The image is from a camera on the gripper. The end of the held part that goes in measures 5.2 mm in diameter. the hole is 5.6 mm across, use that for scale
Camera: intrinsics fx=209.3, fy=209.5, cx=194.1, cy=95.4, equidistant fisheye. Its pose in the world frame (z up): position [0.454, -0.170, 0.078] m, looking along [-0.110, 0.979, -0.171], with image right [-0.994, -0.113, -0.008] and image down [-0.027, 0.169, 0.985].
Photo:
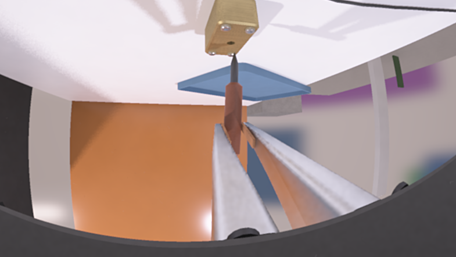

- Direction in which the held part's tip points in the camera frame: [0.07, -0.98, 0.17]
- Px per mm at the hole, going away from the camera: 0.6
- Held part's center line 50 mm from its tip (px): x=232, y=128

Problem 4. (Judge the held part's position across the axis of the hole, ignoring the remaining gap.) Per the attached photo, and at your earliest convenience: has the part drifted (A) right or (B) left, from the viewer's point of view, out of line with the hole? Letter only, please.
A

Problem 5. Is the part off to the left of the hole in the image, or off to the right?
It's off to the right.
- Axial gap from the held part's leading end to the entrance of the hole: 7 mm
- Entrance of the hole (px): x=230, y=43

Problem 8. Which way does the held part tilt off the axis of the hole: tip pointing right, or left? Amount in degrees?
Right, 3 degrees

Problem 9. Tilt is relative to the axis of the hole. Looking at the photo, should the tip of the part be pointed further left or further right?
It should be pointed further left.

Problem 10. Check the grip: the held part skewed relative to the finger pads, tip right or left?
Right
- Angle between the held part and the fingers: 69 degrees

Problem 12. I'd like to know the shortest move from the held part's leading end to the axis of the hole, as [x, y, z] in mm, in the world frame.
[2.3, -0.1, 0.0]
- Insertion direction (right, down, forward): [0.01, -0.99, 0.17]
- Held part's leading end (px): x=234, y=52
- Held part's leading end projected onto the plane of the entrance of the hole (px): x=234, y=43

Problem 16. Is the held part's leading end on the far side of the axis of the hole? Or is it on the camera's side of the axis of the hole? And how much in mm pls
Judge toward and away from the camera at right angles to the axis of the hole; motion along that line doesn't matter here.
Far side, 1 mm

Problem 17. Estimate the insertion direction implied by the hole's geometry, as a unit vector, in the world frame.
[0.00, 0.00, -1.00]

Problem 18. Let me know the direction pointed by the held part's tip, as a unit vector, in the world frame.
[-0.06, 0.00, -1.00]
